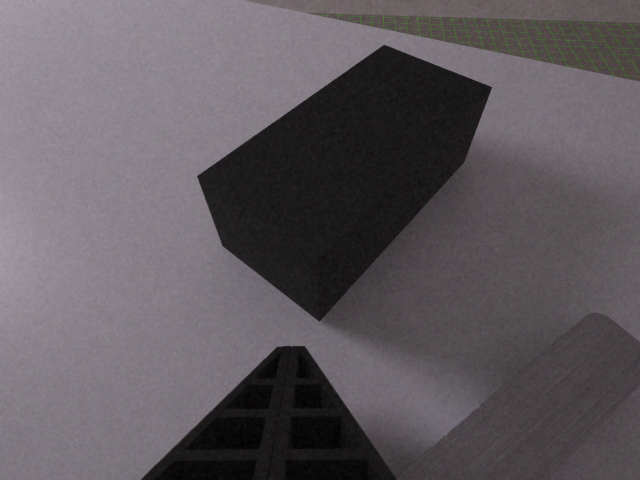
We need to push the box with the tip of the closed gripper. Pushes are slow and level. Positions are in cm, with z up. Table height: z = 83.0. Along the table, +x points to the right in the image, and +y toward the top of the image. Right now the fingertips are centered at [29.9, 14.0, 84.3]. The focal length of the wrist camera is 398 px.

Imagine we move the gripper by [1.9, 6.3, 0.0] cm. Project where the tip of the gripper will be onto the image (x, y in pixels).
[346, 210]

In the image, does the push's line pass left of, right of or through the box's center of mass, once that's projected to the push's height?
Through it

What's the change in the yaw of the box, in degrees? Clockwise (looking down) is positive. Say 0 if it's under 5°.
0

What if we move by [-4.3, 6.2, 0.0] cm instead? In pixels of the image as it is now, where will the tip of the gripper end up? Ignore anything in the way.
[192, 212]

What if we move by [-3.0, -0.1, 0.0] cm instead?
[193, 369]

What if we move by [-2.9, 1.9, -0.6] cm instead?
[212, 317]
